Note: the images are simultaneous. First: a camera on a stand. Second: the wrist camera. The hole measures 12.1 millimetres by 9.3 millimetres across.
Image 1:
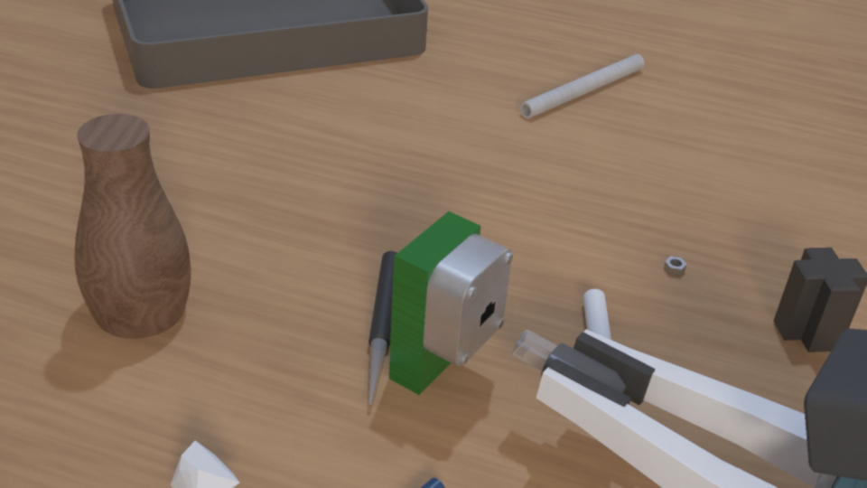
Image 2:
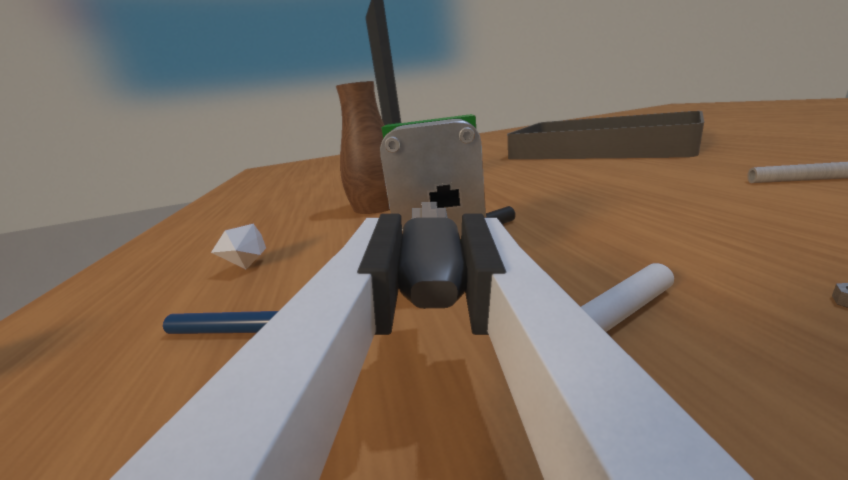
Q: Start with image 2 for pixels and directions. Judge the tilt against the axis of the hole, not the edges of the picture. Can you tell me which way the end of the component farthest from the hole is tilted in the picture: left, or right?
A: Right
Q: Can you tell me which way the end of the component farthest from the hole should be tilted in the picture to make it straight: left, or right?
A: Left
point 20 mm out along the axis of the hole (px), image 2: [446, 214]
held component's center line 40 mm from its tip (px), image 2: [433, 279]
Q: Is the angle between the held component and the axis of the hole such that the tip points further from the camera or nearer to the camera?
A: nearer
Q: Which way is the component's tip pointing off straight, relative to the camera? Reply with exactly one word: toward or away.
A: toward
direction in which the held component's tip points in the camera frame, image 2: [-0.03, -0.45, 0.89]
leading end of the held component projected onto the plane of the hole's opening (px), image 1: [479, 321]
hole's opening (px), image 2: [444, 199]
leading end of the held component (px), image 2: [429, 216]
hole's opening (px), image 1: [487, 313]
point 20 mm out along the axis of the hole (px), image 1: [527, 333]
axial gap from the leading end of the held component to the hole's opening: 19.9 mm
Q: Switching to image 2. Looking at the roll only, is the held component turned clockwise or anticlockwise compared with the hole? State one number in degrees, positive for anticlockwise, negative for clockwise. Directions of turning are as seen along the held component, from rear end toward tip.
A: -7
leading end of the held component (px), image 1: [520, 342]
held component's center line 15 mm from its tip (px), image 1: [551, 359]
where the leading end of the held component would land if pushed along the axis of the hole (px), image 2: [429, 201]
